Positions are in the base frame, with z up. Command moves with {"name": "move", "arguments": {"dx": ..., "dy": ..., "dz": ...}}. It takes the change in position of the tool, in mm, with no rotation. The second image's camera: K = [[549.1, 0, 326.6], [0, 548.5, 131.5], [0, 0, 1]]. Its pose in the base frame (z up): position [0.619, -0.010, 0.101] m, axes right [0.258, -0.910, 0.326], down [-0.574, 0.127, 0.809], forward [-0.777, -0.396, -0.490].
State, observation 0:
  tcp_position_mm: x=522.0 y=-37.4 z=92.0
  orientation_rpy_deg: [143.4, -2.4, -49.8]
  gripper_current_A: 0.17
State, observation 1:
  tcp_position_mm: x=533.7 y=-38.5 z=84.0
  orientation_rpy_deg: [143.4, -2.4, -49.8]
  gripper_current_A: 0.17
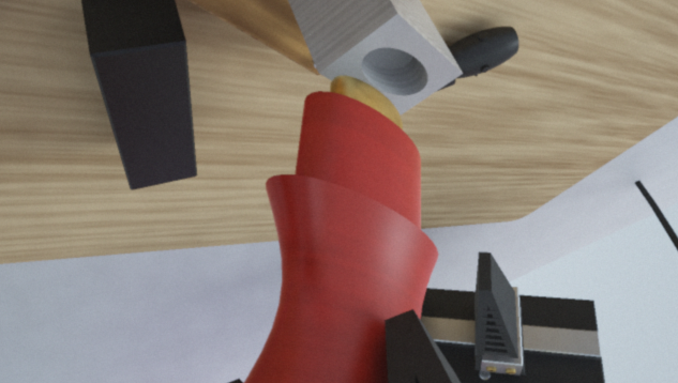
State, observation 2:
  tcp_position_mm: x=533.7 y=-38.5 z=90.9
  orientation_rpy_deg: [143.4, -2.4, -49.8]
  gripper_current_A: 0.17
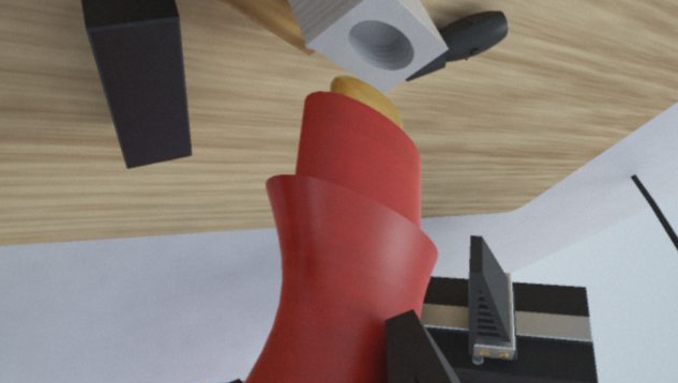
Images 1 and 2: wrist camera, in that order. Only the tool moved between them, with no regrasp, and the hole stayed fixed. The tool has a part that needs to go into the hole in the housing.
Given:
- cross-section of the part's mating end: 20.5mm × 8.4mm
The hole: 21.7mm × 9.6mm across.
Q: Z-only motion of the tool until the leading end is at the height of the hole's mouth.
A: {"name": "move", "arguments": {"dx": 0.0, "dy": 0.0, "dz": -11.0}}

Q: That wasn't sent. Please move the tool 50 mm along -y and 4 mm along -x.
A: {"name": "move", "arguments": {"dx": -4.0, "dy": -50.0, "dz": 0.0}}
